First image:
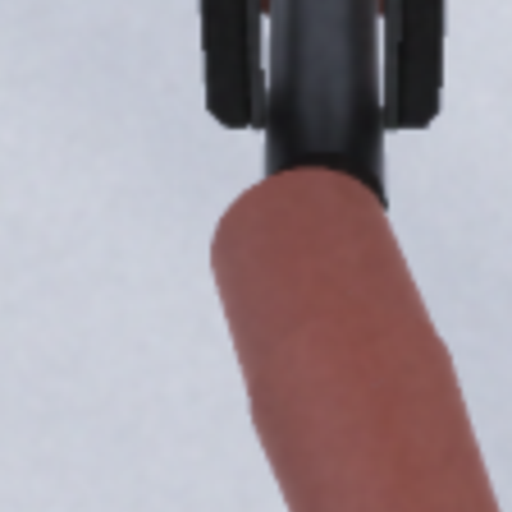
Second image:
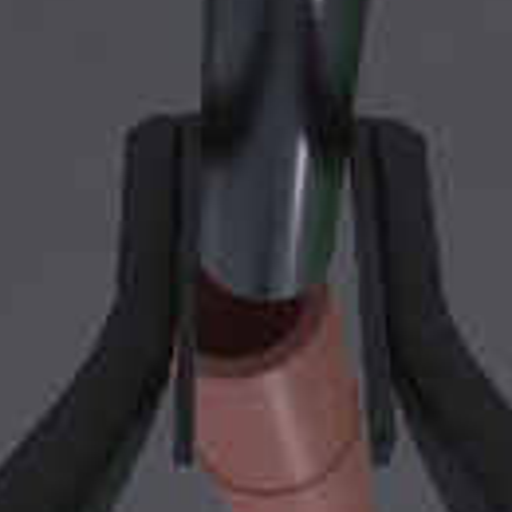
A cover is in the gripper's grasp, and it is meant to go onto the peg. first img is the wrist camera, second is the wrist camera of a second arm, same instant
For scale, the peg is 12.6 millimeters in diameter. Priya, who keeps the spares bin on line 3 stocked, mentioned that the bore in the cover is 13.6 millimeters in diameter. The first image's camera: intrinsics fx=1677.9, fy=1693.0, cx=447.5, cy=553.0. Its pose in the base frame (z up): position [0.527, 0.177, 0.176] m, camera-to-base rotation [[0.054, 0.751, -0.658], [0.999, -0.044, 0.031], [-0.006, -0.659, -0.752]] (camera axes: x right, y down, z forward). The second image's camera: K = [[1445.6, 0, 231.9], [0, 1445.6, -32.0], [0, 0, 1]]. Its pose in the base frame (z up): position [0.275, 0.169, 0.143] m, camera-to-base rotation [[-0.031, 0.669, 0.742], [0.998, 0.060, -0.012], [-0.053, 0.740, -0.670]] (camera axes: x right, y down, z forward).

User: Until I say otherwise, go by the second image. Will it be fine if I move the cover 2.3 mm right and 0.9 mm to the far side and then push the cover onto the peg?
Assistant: No. Tilt the cover's tail end 12.3° left, pivoting on its leading end. Then make that move, and guide it straight on.
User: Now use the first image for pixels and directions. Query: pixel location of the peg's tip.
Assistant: (324, 206)
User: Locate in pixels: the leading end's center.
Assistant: (300, 247)
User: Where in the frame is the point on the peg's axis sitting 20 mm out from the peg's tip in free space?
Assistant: (325, 331)
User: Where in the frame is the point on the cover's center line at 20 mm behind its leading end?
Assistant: (346, 376)
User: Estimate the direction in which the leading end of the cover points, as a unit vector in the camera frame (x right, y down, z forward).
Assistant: [-0.26, -0.69, 0.68]
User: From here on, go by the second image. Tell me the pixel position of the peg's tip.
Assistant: (264, 241)
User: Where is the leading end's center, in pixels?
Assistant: (236, 295)
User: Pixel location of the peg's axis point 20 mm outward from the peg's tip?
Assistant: (255, 355)
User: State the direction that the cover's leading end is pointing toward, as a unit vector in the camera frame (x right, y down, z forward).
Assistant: [-0.18, -0.71, -0.68]
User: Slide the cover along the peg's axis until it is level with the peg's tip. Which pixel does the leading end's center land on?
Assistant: (239, 247)
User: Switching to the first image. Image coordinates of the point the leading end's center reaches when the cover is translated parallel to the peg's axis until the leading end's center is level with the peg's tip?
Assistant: (301, 200)
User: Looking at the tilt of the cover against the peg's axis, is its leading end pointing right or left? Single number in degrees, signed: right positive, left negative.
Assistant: -12.3
